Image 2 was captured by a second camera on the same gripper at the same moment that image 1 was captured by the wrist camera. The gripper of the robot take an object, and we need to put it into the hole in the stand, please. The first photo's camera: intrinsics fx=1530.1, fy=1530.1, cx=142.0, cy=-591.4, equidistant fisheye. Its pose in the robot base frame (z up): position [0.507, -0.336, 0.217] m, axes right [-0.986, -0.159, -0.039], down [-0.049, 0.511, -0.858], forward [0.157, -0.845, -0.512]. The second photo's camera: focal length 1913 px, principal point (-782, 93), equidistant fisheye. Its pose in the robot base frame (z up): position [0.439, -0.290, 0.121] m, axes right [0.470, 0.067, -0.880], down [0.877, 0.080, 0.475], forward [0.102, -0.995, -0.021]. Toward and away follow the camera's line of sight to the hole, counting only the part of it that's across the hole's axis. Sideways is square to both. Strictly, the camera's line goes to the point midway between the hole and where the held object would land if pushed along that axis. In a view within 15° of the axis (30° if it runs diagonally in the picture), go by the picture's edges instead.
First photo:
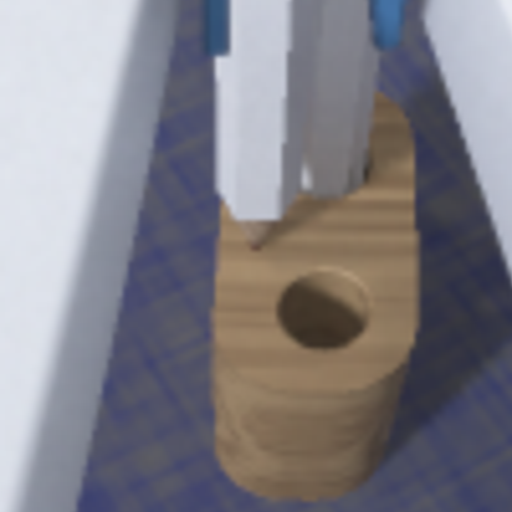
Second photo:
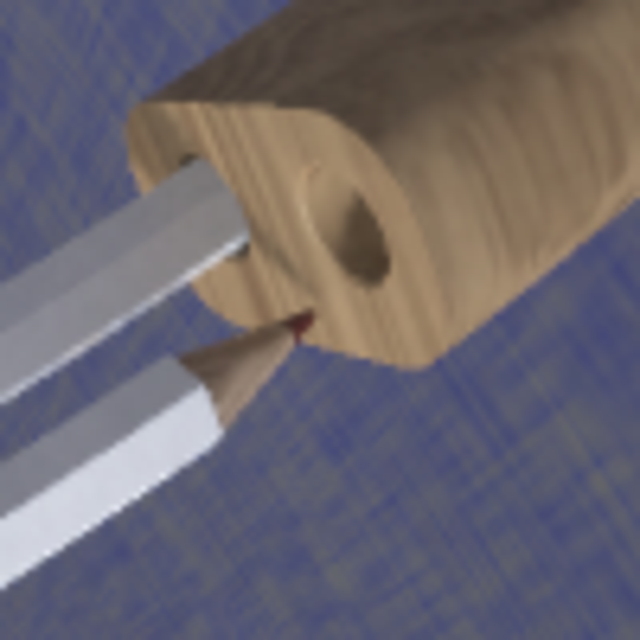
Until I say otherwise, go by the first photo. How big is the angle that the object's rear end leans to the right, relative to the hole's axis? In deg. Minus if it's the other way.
0

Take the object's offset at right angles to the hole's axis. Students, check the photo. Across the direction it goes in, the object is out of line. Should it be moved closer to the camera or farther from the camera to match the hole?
Closer

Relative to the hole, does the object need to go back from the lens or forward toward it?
Forward toward the lens, 7.6 mm.

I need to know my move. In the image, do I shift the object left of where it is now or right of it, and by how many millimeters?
Right of it, 8.9 mm

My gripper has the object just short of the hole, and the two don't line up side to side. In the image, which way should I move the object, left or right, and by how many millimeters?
Right, 8.9 mm

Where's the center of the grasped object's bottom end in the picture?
(256, 246)

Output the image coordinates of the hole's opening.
(325, 308)

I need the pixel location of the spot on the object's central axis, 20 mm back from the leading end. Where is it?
(259, 166)

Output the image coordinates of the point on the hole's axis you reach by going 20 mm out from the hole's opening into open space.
(334, 233)

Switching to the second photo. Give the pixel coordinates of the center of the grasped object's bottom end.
(314, 313)

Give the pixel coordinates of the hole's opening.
(342, 227)

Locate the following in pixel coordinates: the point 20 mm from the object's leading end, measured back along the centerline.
(139, 434)

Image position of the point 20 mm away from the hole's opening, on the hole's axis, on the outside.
(160, 354)

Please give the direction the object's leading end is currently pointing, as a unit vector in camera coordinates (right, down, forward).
[0.88, -0.47, 0.02]

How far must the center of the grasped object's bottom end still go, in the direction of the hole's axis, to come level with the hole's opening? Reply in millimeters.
1.2 mm

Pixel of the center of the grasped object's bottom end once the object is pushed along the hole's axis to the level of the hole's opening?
(324, 306)

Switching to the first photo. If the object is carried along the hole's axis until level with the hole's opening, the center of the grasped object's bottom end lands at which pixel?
(256, 251)

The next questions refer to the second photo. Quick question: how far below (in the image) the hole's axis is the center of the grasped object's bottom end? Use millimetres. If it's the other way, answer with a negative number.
4.6

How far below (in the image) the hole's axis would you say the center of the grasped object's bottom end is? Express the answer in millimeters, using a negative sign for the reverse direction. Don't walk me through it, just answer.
4.6
